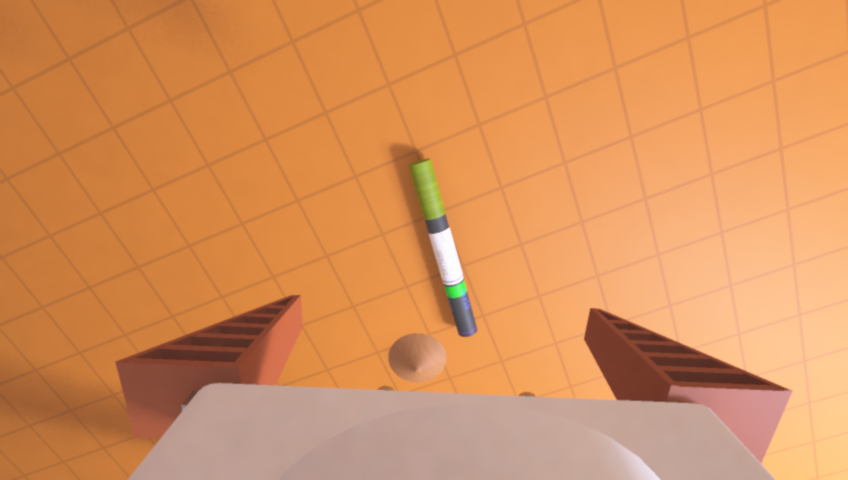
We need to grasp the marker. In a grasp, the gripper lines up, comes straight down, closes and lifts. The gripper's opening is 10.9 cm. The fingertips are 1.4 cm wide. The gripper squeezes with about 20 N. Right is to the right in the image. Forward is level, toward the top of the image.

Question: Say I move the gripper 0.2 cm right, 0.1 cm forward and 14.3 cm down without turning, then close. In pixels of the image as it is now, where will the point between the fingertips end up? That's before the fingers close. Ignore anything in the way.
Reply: (440, 214)

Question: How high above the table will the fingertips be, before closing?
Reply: 0.7 cm

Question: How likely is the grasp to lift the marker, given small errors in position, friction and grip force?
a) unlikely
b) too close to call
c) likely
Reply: c
